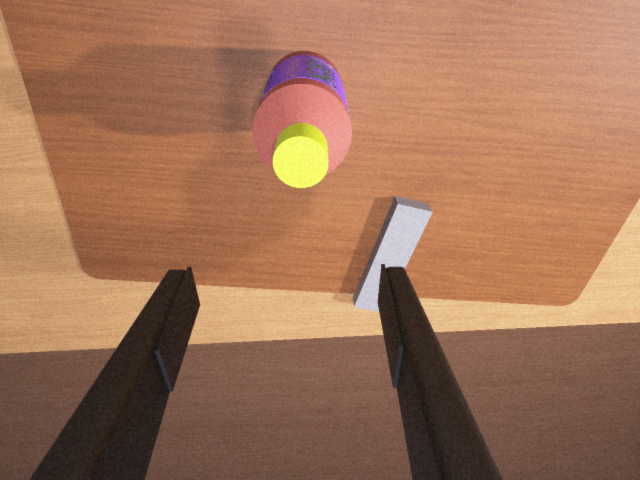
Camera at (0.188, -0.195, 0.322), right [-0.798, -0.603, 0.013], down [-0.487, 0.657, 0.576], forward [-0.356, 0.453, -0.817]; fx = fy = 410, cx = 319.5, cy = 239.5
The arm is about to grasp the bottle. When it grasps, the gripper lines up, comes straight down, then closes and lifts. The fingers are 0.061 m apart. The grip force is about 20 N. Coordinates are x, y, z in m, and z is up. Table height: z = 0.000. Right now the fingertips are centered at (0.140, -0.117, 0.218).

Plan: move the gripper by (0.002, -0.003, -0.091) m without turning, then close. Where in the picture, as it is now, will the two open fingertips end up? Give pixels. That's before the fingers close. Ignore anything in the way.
(237, 162) and (356, 160)

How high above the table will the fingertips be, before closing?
0.127 m

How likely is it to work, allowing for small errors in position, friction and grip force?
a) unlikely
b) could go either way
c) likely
b
